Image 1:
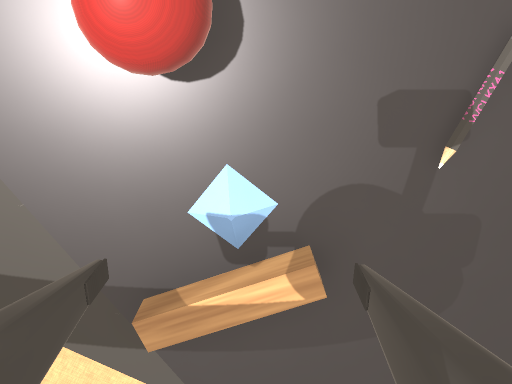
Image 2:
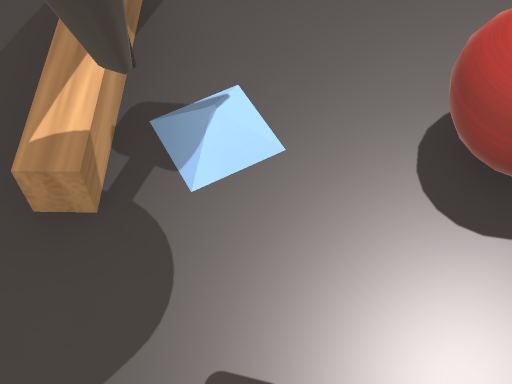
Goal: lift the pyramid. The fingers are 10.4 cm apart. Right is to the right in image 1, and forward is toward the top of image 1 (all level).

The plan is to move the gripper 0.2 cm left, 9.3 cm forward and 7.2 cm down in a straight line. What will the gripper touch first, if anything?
The ball
